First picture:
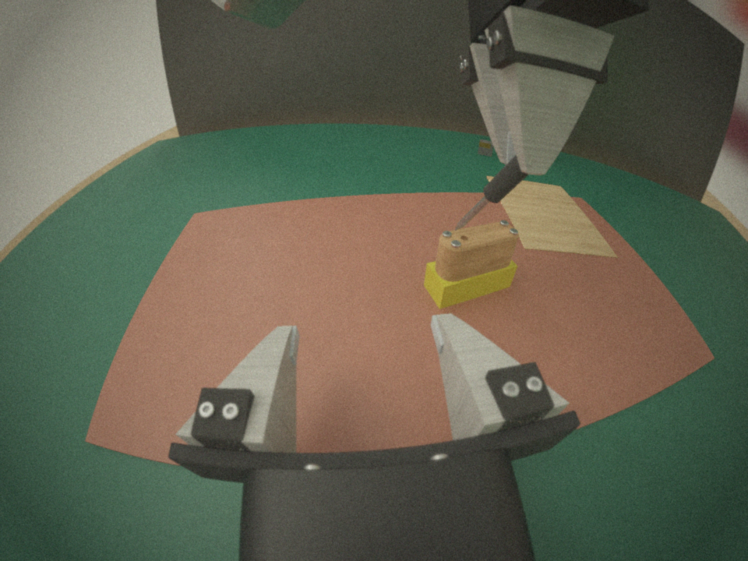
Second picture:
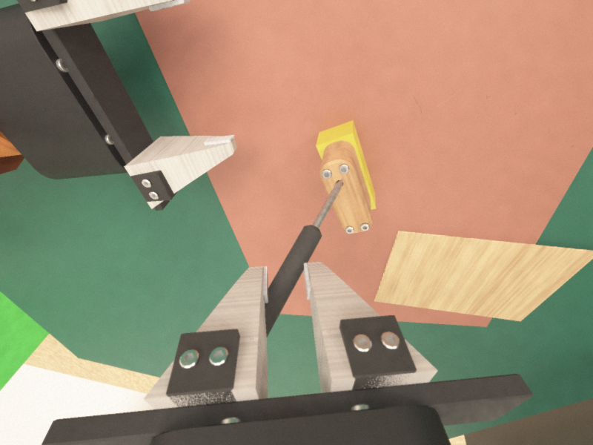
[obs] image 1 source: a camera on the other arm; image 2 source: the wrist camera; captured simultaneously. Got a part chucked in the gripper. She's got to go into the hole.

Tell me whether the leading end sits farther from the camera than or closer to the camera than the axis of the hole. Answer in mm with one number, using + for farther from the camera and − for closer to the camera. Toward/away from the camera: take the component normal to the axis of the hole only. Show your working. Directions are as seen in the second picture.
The second picture: leading end at (342, 178), hole at (339, 183)
The first picture: leading end at (455, 230), hole at (464, 238)
Let g be the gap along the axis, d the offset away from the second picture's camera, and s the offset to the right in the second picture
s ≈ 1.5 mm
In the second picture it looks -2.6 mm out along the axis: 0.55 g + 0.83 d - 0.01 s = -2.6
In the first picture it looks 3.2 mm out along the axis: 0.84 g + 0.17 d + 0.52 s = 3.2
Solving: g = 4.1 mm, d = -5.8 mm
Final answer: -5.8
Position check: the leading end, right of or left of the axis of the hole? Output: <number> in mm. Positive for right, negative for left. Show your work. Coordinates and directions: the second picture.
Leading end at (342, 178), hole at (339, 183)
Gap along the axis ≈ 4.1 mm
Pushed straight in, it lands at (342, 174)
Its miss has a component of 2.7 px right
Scale that way ≈ 1.85 px/mm
Offset = 2.7 / 1.85 = 1.5 mm
Final answer: +1.5
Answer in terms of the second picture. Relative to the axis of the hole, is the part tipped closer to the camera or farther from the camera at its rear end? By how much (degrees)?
22 degrees farther
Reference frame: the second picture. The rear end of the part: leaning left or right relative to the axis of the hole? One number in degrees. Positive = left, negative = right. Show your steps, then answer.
Leading end at (342, 178)
50 mm back along its center line: (297, 259)
If it were straight, that would be at (337, 247)
The difference has a component of 41.7 px left
At about 2.31 px/mm, that's 41.7 / 2.31 = 18.1 mm
Its rear end leans asin(18.1 / 50) = 21° that way, so its leading end points right
Final answer: +21
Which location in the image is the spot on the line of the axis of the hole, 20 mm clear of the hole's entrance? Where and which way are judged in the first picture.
(470, 207)
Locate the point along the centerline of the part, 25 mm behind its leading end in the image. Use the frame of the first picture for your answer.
(480, 205)
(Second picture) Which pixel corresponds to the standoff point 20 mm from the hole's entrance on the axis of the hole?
(337, 206)
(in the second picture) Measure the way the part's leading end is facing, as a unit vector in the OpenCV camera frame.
[0.48, -0.81, 0.32]
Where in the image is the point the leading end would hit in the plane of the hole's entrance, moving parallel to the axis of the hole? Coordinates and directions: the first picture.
(453, 236)
